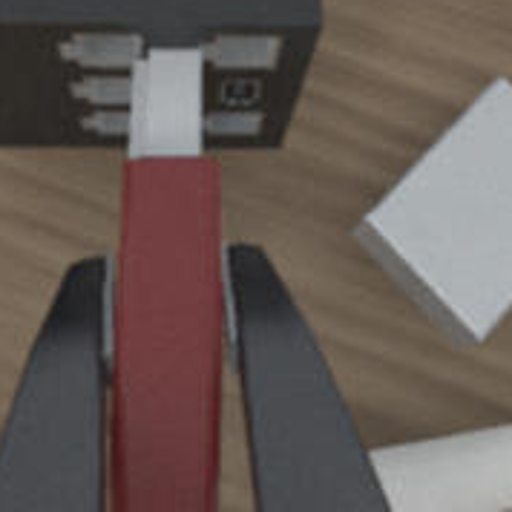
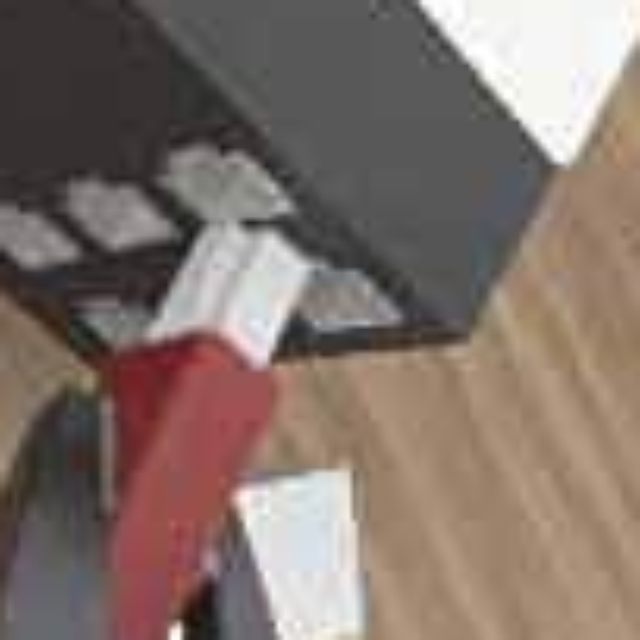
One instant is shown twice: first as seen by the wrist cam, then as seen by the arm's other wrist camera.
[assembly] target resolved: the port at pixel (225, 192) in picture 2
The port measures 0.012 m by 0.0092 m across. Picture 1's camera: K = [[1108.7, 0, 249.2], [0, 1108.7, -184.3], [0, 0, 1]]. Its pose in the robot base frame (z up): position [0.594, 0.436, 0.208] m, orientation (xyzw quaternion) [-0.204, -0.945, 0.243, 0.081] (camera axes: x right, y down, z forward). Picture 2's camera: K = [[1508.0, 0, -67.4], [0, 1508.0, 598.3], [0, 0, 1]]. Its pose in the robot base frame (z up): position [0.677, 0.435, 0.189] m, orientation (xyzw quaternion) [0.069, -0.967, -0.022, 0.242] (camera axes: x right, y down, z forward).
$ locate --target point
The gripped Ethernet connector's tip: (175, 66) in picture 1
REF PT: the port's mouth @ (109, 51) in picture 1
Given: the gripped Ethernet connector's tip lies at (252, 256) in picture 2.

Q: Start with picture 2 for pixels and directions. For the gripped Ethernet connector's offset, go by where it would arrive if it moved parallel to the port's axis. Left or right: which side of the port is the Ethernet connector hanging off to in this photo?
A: right

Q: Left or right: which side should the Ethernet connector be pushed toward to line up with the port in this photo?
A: left

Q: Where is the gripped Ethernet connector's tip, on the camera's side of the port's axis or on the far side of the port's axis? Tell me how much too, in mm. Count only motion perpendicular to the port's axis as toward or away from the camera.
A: 8 mm to the far side
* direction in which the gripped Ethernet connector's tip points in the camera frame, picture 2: [0.44, -0.85, 0.28]
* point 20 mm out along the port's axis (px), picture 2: (133, 352)
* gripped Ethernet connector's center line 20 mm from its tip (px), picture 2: (177, 410)
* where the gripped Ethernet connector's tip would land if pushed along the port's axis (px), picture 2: (255, 251)
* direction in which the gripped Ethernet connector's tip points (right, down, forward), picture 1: [-0.02, -0.81, 0.58]
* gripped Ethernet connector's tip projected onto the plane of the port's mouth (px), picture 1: (175, 60)

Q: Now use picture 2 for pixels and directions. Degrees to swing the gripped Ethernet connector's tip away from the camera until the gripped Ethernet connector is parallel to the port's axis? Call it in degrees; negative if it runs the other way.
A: -5

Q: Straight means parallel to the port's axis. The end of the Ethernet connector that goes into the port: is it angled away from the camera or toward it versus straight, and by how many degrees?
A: Away from the camera, 5°

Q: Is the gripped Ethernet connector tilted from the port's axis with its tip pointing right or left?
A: left

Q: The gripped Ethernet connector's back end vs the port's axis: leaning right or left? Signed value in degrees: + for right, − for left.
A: 3
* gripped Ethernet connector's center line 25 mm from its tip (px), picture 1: (170, 258)

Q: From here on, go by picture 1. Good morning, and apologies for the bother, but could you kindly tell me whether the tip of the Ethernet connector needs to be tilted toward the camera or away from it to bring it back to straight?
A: Toward

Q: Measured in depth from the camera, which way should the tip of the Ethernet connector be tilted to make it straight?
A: Toward the camera

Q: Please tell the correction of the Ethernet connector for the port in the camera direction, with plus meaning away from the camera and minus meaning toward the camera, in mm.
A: -4 mm

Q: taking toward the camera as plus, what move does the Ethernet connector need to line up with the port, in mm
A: +4 mm

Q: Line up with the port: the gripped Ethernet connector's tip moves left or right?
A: left

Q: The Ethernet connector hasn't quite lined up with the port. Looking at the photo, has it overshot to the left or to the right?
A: It has overshot to the right.
